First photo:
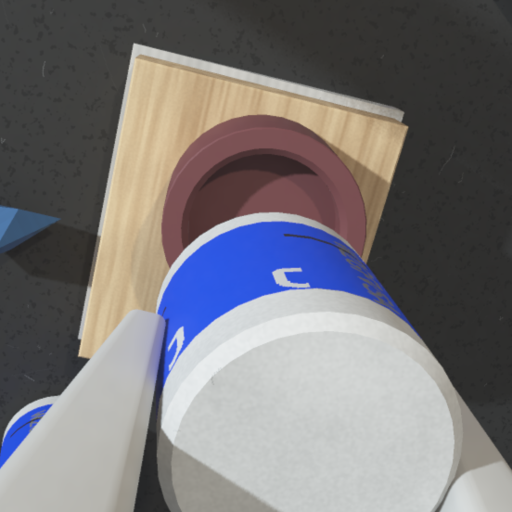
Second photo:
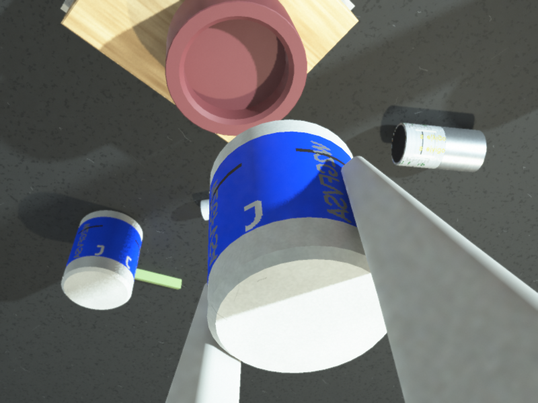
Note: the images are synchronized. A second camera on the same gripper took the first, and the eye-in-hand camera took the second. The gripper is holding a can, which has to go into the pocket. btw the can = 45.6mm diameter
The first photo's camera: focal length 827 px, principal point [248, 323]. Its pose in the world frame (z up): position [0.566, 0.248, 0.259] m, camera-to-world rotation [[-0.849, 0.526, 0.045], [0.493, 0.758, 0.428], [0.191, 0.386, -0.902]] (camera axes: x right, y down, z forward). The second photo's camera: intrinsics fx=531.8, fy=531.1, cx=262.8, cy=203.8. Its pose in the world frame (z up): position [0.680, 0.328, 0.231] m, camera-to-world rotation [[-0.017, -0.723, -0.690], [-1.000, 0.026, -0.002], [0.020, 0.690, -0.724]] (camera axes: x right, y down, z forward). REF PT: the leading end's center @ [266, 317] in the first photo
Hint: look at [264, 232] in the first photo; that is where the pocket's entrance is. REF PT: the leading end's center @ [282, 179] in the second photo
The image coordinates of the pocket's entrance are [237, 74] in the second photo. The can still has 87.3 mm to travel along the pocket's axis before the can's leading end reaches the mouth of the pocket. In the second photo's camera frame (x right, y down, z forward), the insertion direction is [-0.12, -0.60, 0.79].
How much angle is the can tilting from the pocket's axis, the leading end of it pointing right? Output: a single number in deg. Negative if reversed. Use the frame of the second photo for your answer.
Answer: 4

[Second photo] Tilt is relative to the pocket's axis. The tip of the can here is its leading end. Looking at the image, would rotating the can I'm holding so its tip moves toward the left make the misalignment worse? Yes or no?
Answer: No

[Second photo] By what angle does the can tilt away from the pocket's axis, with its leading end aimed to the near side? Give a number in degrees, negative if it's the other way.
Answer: 2

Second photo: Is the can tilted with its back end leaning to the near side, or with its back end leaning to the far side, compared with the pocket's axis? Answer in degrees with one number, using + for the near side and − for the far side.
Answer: -2

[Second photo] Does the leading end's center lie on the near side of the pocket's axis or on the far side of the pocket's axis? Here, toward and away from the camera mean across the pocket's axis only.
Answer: Near side

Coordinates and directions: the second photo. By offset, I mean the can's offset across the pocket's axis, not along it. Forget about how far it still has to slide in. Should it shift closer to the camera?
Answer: No

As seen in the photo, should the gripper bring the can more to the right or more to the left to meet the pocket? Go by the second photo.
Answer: It should bring it more to the left.

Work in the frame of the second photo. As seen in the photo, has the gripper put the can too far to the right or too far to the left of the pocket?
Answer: It has put it too far to the right.
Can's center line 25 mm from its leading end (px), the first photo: [283, 370]
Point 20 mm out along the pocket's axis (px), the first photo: [269, 250]
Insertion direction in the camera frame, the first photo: [-0.05, -0.36, 0.93]
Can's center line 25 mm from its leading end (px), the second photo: [291, 233]
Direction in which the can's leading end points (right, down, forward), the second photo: [-0.06, -0.64, 0.77]
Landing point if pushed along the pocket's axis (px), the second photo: [253, 68]
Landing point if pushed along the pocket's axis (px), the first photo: [247, 216]

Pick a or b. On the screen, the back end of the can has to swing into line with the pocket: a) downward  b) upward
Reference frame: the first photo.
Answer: b

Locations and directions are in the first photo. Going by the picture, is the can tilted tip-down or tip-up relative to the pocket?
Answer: tip-up
